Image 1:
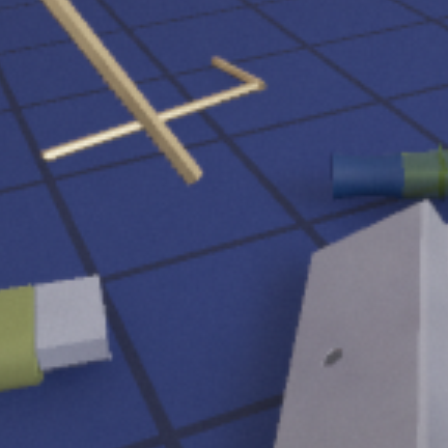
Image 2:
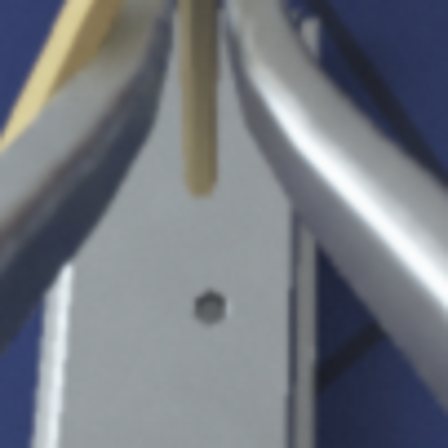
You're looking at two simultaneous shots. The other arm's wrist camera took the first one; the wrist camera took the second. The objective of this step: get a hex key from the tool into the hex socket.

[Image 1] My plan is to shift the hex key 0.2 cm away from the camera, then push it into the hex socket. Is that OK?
Not yet. Turn the hex key 20° counterclockwise, as seen from its rear end. Then make that move, and guide it straight in.
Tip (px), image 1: (195, 179)
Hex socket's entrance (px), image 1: (332, 356)
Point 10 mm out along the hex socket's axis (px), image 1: (301, 317)
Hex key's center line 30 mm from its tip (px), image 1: (75, 27)
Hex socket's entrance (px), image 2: (211, 307)
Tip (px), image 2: (200, 184)
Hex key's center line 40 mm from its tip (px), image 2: (199, 27)
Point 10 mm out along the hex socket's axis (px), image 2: (211, 285)
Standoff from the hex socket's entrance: 4.2 cm
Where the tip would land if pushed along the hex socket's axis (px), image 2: (201, 295)
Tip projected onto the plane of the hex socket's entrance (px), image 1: (337, 359)
